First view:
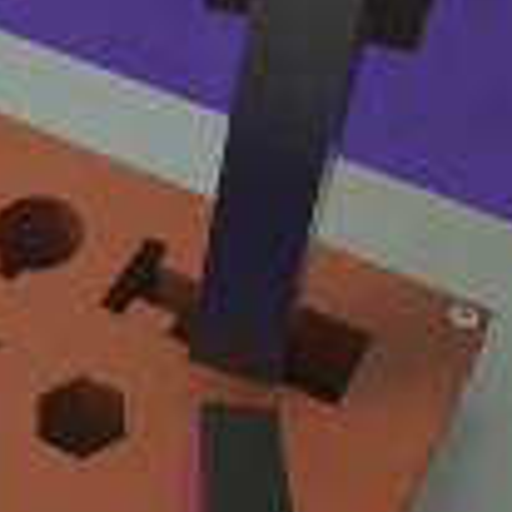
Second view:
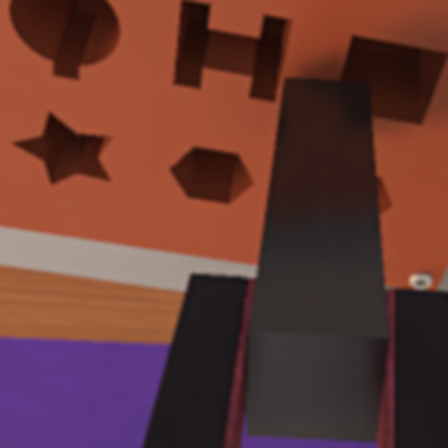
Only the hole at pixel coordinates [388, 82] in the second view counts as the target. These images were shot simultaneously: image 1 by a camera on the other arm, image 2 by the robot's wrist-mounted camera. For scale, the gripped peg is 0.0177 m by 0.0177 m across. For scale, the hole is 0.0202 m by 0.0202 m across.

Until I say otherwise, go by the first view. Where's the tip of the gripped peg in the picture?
(240, 349)
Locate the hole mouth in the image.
(310, 351)
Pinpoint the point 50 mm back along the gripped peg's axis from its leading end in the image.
(287, 129)
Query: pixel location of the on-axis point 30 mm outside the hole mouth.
(328, 258)
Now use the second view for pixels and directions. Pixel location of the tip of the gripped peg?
(324, 118)
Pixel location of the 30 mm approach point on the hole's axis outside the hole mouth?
(390, 184)
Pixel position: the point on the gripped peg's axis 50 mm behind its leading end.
(320, 242)
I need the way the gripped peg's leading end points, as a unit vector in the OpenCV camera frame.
[0.00, -0.51, 0.86]
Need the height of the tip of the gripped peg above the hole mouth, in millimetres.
4.3 mm
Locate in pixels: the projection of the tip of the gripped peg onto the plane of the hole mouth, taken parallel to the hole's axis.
(325, 105)
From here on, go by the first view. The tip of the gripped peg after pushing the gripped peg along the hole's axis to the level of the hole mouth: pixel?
(239, 361)
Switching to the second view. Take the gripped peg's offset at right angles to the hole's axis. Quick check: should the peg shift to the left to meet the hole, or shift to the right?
It should shift to the right.
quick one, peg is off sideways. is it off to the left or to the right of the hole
to the left
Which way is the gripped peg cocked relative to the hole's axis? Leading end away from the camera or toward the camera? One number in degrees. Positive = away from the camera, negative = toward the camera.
17.7
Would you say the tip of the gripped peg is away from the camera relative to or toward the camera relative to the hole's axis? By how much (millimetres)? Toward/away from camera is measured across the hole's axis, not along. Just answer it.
away, 6.7 mm
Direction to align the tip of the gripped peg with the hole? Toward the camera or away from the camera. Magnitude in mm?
toward, 6.7 mm
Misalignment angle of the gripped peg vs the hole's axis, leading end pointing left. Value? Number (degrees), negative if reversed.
1.4
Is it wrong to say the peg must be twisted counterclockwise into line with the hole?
Yes
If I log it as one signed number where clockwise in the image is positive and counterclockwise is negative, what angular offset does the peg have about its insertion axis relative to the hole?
-8.3°
